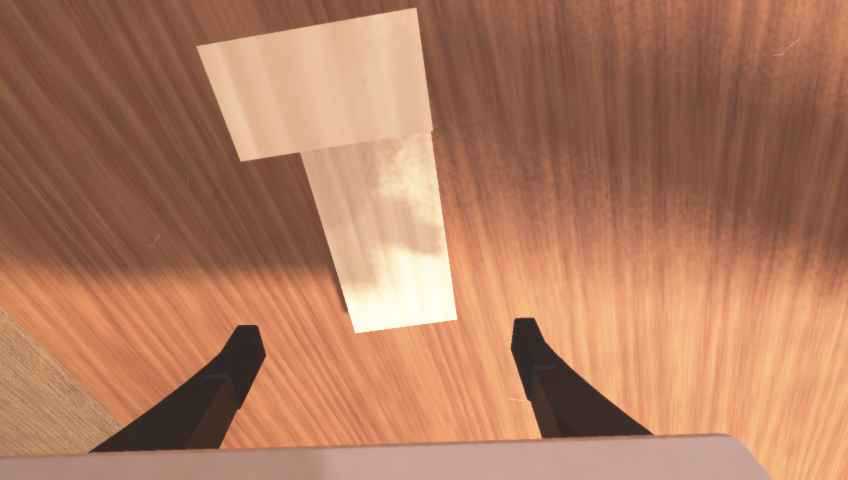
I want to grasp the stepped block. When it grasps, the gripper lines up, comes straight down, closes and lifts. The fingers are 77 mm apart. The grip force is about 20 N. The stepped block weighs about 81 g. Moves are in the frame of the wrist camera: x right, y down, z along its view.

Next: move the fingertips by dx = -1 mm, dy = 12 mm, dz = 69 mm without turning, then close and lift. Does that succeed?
No

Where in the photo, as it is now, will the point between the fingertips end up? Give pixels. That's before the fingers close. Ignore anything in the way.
(399, 324)

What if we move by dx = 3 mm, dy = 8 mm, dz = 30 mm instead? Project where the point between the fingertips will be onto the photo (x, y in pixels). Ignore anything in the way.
(404, 338)

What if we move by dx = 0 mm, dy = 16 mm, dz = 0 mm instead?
(388, 389)
